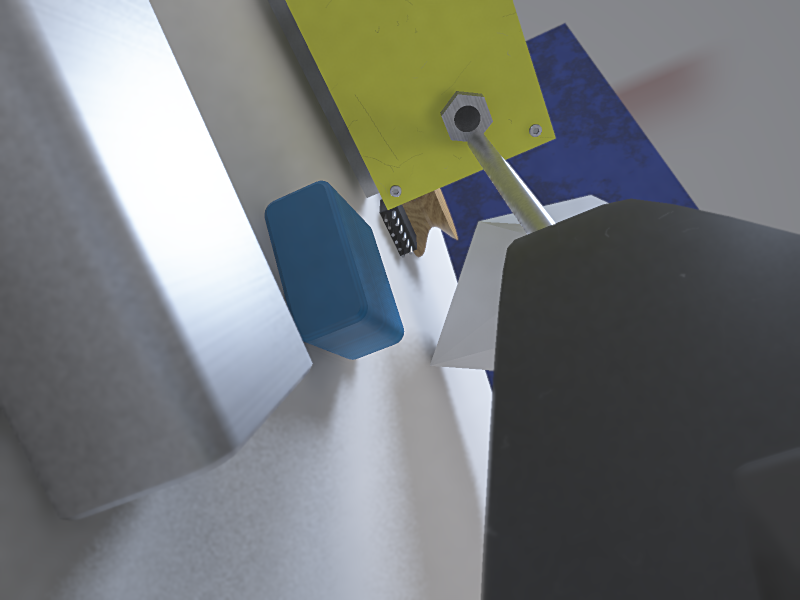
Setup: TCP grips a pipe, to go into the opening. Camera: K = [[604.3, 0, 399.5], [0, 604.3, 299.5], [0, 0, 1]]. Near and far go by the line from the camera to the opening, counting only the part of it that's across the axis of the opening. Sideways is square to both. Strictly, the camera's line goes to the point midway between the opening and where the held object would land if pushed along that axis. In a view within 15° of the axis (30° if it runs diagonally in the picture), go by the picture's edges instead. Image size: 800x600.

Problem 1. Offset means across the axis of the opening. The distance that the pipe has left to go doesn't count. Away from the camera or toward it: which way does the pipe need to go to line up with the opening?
toward

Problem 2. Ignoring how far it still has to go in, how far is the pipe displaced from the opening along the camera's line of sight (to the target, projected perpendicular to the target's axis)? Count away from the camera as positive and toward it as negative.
+8.0 mm

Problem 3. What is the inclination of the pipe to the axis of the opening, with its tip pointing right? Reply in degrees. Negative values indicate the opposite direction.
-3.4
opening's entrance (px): (467, 118)
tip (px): (476, 141)
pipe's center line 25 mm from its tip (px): (493, 164)
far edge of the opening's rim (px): (472, 130)
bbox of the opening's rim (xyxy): [454, 105, 480, 132]
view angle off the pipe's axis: 18.5 degrees
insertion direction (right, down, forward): [-0.03, -0.51, 0.86]
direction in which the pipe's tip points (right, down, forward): [-0.08, -0.49, 0.87]
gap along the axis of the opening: 0.3 mm
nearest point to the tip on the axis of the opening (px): (467, 119)
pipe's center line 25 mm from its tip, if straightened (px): (488, 166)
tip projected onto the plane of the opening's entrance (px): (476, 141)
